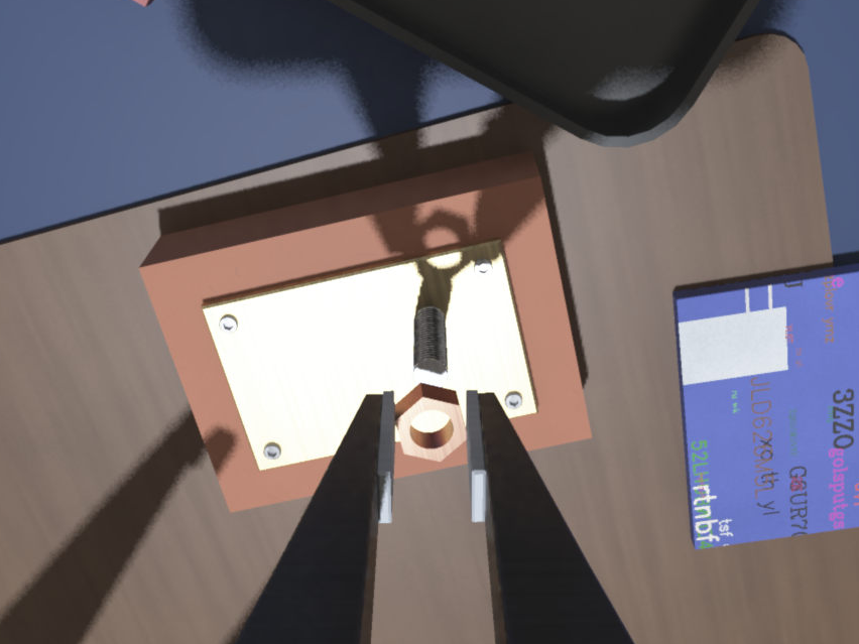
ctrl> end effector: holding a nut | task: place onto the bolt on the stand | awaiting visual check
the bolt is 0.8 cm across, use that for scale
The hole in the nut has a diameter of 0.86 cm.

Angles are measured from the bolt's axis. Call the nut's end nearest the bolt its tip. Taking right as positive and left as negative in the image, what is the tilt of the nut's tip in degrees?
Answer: -4°

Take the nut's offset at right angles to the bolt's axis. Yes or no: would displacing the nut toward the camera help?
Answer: No
